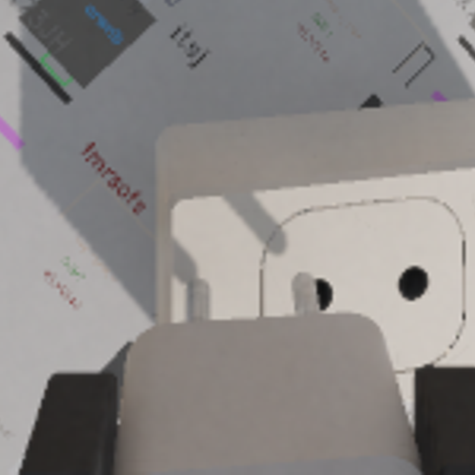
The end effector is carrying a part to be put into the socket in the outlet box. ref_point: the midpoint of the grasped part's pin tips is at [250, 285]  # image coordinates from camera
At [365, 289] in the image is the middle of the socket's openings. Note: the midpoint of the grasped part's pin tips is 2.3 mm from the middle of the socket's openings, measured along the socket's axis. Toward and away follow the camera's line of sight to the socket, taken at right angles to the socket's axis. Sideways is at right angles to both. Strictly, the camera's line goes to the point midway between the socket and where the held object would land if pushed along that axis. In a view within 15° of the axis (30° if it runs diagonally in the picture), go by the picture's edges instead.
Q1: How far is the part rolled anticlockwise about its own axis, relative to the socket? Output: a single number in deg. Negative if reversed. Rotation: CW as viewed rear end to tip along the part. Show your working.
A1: Across its tip, its midline runs from [186, 288] to [314, 281]
Matched to the socket, that would run from [186, 288] to [314, 281]
So it's rolled about 0°
Final answer: 0
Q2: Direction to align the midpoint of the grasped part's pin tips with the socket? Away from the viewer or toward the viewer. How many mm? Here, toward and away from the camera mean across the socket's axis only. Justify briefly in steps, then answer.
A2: Tip at [250, 285], socket at [365, 289]
Gap along the axis ≈ 2.3 mm
Pushed straight in, it lands at [248, 277]
Its miss has a component of 66.8 px toward the viewer
Scale that way ≈ 5.29 px/mm
Offset = 66.8 / 5.29 = 12.6 mm
Final answer: Away, 12.6 mm
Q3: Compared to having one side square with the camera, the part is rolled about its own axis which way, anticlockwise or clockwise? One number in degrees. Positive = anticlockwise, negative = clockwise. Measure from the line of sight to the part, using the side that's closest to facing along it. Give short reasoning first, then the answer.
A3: Across its tip, its midline runs from [186, 288] to [314, 281]
Square to the camera, that would run from [186, 293] to [313, 276]
So it's rolled about 5° clockwise
Final answer: -5
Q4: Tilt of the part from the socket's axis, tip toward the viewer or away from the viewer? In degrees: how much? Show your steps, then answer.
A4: Tip at [250, 285]
30 mm back along its center line: [262, 427]
If it were straight, that would be at [285, 415]
The difference has a component of 0.5 px away from the viewer
At about 6.78 px/mm, that's 0.5 / 6.78 = 0.1 mm
Its rear end leans asin(0.1 / 30) = 0° that way
Final answer: 0 deg
